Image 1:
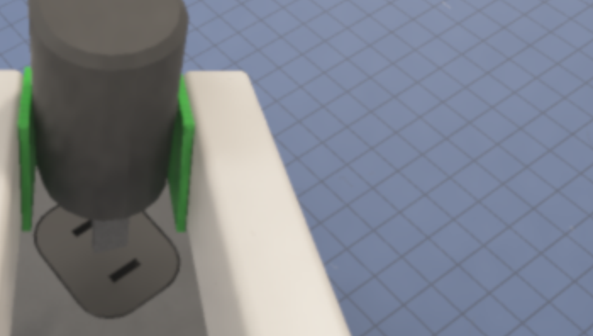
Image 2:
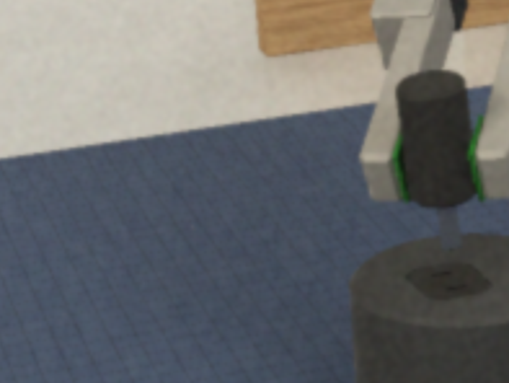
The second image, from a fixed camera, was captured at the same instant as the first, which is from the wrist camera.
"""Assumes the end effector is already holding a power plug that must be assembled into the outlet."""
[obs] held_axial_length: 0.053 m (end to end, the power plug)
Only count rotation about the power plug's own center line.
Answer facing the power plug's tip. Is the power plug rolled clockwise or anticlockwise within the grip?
clockwise
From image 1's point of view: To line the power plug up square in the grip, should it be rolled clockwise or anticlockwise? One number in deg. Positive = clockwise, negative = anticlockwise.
17
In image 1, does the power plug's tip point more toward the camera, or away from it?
away
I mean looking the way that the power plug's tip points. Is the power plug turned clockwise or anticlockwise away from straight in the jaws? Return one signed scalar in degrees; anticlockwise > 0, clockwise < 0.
17
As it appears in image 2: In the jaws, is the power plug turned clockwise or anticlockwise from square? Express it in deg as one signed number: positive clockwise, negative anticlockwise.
-17
